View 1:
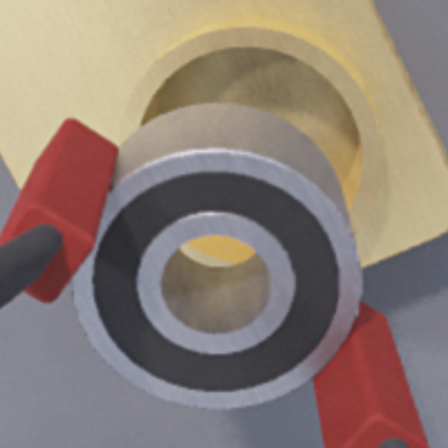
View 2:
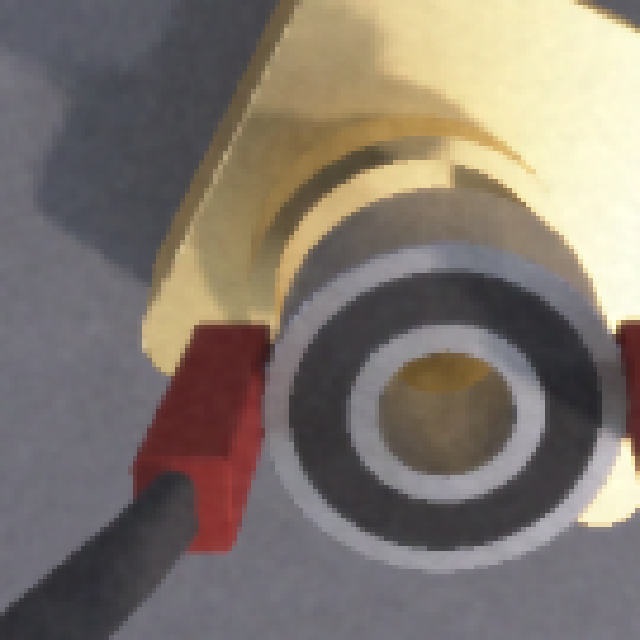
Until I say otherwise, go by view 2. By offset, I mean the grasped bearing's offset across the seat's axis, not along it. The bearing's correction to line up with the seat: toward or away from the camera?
Away
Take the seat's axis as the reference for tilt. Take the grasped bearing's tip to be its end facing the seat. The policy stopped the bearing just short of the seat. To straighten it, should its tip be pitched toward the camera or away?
Its tip should be pitched toward the camera.
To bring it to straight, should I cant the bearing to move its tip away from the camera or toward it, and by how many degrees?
Tip toward the camera, 3°
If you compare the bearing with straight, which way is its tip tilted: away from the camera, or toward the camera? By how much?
Away from the camera, 3 degrees
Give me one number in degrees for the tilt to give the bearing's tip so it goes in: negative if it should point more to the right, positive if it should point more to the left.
+7°
